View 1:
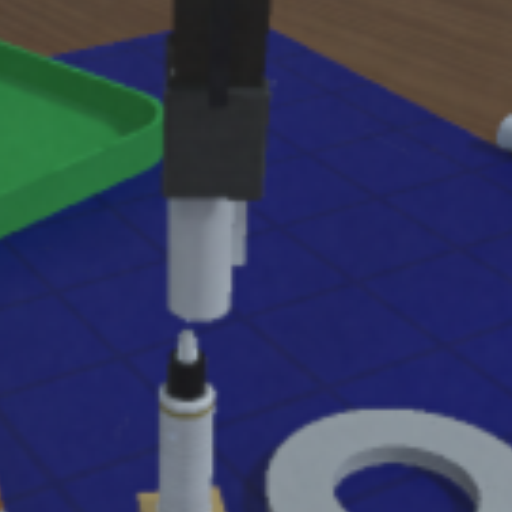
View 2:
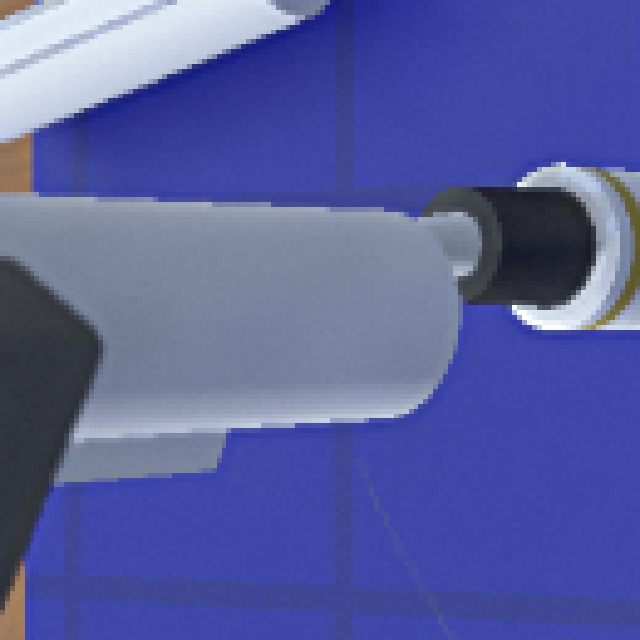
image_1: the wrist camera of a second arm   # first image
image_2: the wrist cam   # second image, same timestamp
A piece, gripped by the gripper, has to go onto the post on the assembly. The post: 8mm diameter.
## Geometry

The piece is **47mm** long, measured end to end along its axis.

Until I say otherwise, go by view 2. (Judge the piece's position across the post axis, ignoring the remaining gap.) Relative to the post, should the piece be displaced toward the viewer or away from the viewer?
Away from the viewer

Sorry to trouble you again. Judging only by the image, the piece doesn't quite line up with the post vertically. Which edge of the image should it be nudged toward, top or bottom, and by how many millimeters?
Top, 4 mm

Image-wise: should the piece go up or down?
Up
